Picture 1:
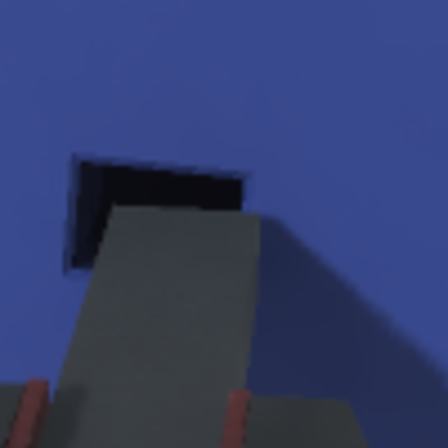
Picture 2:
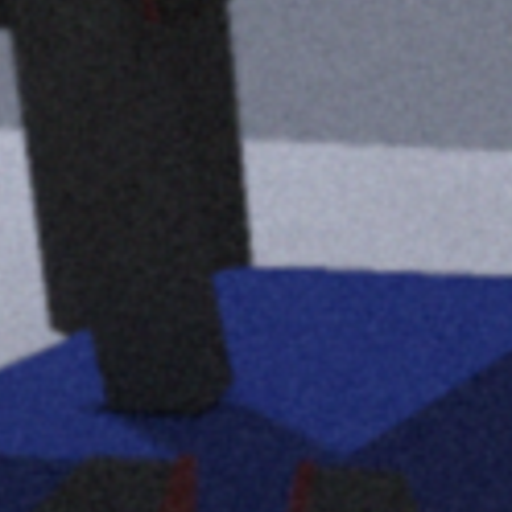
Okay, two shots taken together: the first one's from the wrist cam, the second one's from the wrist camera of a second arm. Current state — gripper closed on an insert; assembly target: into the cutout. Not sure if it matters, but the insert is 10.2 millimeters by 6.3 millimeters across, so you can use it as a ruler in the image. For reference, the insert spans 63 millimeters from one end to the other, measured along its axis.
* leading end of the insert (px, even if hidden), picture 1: (186, 248)
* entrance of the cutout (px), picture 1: (157, 225)
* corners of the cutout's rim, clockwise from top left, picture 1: (79, 162), (245, 180), (234, 288), (70, 270)
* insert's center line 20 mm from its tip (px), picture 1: (161, 359)
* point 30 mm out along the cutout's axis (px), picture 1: (127, 320)
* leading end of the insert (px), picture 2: (172, 400)
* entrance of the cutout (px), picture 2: (160, 402)
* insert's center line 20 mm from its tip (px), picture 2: (126, 194)
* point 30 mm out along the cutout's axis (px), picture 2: (124, 77)
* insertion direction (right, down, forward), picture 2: [0.05, 0.93, 0.36]
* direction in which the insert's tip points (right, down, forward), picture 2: [0.13, 0.87, 0.48]
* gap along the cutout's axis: 0.7 mm
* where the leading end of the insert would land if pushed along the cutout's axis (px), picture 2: (173, 407)
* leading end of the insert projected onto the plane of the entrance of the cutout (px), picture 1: (187, 246)
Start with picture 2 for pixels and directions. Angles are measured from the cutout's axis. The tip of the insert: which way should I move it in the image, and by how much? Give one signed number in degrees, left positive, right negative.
6°
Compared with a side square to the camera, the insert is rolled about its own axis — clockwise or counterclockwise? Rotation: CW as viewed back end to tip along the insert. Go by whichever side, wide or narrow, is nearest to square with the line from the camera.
clockwise
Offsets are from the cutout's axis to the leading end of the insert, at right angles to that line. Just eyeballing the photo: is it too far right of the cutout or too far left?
It's too far right.
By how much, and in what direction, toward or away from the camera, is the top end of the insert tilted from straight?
7° toward the camera
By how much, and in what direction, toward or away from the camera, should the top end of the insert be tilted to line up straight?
7° away from the camera
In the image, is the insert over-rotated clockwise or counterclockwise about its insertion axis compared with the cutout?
counterclockwise
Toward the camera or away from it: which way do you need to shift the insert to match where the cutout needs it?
Away
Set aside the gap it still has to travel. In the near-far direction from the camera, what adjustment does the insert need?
Move it farther from the camera.
